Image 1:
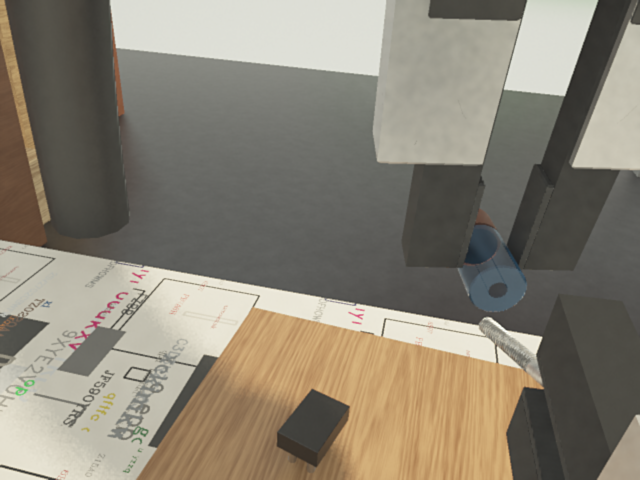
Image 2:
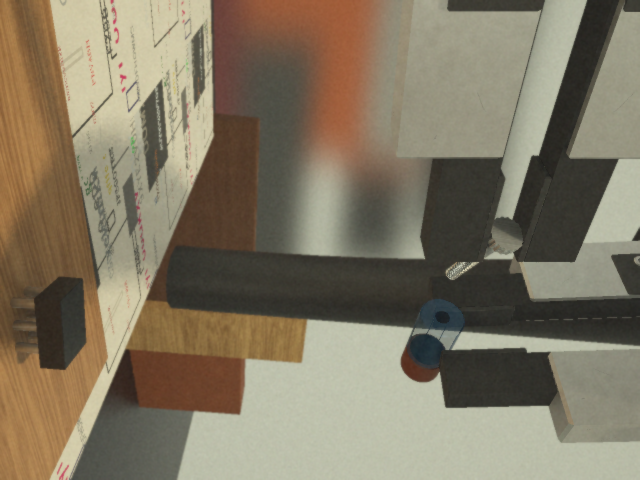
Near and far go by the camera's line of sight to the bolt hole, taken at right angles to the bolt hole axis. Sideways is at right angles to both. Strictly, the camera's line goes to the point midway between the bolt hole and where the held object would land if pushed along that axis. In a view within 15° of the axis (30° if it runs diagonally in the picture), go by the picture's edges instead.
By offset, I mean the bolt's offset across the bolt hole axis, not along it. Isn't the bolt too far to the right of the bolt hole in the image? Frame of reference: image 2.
No
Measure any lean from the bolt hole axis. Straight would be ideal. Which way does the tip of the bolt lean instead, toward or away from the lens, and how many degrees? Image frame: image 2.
Away from the lens, 11.1°
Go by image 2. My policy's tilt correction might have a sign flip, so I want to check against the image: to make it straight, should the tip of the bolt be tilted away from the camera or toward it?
The tip should be tilted toward the camera.
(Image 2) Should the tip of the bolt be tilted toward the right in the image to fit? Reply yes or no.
yes
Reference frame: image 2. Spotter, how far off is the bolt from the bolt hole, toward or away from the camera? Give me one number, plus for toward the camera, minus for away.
-6.2 mm
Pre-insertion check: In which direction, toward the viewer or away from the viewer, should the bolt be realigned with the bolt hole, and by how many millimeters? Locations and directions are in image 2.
Toward the viewer, 6.2 mm
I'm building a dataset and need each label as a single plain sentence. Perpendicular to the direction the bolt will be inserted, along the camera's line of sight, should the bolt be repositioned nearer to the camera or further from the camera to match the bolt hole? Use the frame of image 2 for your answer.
It should be repositioned nearer to the camera.
